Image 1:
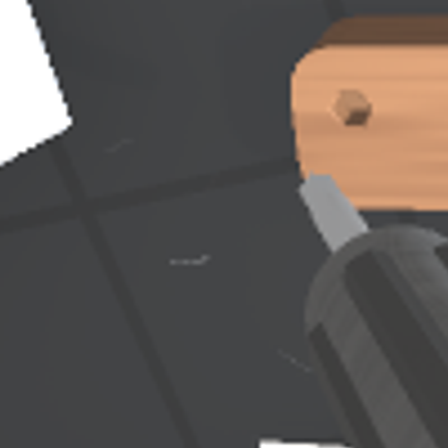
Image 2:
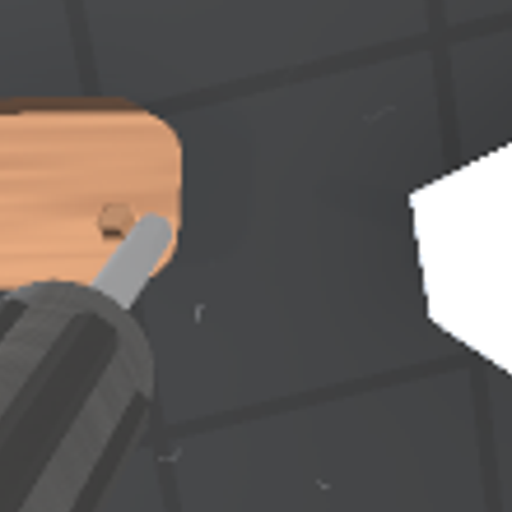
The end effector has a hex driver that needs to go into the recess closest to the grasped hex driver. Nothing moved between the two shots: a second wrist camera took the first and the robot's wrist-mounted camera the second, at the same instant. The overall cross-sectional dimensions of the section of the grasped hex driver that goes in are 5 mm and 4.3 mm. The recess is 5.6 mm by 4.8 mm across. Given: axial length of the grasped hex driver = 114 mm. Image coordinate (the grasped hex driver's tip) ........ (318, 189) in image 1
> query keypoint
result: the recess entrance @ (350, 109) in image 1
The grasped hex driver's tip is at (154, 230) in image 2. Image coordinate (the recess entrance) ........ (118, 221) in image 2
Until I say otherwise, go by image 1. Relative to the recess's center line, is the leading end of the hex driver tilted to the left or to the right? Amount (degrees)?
Left, 25 degrees

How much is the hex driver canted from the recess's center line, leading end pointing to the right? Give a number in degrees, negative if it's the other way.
-25

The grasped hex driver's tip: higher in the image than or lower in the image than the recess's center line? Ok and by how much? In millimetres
Lower, 3.6 mm

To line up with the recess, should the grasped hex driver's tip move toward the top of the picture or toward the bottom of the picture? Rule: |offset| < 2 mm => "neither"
Up

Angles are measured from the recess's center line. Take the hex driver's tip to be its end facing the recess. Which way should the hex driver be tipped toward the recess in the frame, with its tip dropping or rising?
rising

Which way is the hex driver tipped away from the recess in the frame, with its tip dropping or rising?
dropping

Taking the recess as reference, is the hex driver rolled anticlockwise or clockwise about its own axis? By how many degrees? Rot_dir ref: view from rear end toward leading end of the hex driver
Can't tell exactly from this view: probably between 38 degrees clockwise and 6 degrees clockwise. I'd look again from closer, or from another side.
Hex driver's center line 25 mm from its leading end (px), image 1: (357, 250)
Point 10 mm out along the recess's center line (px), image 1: (332, 134)
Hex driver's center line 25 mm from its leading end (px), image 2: (107, 299)
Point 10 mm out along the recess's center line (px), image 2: (135, 239)
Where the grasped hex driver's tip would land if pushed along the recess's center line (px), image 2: (117, 196)
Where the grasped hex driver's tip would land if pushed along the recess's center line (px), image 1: (355, 133)

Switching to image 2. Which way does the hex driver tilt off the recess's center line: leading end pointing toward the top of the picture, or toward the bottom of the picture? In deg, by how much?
Up, 5 degrees

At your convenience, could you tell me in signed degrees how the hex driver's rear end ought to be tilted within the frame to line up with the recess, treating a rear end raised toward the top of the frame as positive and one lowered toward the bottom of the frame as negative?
+5°
